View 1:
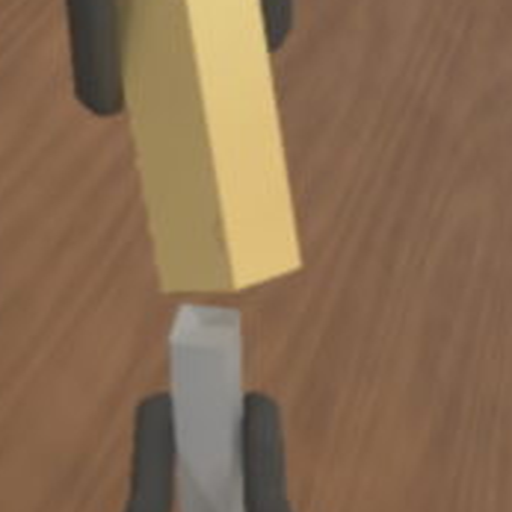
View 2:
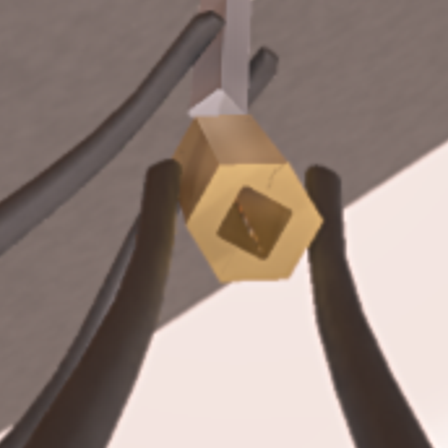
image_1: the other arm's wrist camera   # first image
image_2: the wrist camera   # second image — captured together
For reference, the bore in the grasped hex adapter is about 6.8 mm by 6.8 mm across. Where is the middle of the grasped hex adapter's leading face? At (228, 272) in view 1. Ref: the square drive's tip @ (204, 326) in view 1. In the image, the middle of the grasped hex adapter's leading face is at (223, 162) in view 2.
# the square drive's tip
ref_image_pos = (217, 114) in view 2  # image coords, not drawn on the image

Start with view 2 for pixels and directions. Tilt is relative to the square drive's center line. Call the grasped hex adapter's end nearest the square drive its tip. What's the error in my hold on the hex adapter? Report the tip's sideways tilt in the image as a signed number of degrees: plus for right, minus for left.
-6°

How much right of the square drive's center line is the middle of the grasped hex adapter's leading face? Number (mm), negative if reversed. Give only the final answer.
+1.2

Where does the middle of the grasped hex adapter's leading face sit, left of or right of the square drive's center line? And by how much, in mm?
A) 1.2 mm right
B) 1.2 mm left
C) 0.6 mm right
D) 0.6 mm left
A

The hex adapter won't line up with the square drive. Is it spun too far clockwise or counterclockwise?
It's spun 19° too far counterclockwise.

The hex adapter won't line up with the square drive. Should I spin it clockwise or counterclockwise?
Spin it 19° clockwise.

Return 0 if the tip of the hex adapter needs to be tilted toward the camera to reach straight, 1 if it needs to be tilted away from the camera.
0

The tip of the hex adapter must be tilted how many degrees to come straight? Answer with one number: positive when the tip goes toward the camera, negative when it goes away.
+23°

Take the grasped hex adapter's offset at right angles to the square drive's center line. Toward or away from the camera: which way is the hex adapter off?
Away from the camera

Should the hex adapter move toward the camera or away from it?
toward

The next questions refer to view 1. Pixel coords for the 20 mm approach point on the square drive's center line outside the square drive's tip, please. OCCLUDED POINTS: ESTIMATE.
(197, 165)

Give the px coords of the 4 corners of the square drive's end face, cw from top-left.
(181, 304), (240, 310), (229, 349), (167, 342)

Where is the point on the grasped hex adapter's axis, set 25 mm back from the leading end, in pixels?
(185, 23)

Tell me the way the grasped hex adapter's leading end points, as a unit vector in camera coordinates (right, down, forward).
[0.17, 0.96, 0.24]

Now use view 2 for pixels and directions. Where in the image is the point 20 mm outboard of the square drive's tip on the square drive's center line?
(212, 192)

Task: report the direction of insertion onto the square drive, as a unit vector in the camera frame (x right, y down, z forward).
[0.02, -0.48, 0.88]

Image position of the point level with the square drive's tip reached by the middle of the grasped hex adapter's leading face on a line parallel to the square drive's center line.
(225, 131)

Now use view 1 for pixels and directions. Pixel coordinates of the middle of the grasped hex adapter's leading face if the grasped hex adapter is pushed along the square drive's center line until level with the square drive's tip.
(230, 335)

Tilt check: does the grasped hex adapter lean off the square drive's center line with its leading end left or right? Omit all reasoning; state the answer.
right
